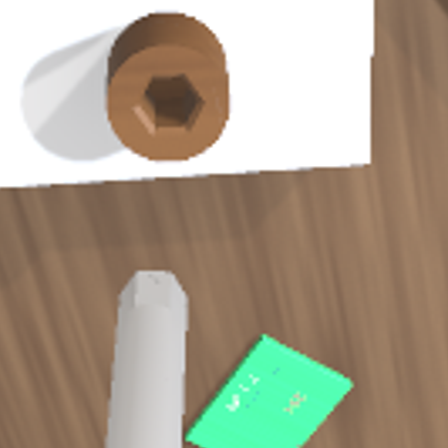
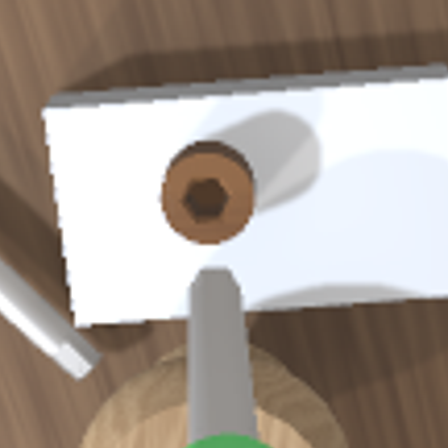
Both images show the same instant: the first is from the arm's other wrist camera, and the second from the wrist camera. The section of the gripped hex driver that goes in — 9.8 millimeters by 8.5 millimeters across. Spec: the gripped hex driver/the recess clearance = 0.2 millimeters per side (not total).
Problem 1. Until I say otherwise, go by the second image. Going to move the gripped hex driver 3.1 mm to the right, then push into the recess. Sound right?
No. That move goes the wrong way. Tilt the gripped hex driver's back end 3 deg to the left, pivoting on its leading end. Roll it 6 deg anticlockwise, as seen from its back end. Shift the gripped hex driver 3.1 mm to the left. Then slide it straight in.
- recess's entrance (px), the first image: (168, 105)
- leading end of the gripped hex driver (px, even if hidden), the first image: (153, 294)
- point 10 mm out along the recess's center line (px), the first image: (169, 134)
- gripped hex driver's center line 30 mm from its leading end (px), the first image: (145, 420)
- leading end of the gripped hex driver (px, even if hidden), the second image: (214, 287)
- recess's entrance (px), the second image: (207, 199)
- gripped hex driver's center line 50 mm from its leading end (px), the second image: (221, 391)
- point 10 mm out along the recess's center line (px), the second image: (206, 211)
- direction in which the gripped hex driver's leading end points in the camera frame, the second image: [-0.09, -0.40, 0.91]
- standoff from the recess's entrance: 59.3 mm
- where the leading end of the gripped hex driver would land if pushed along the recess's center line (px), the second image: (221, 202)
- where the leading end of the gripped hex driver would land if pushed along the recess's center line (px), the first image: (150, 101)
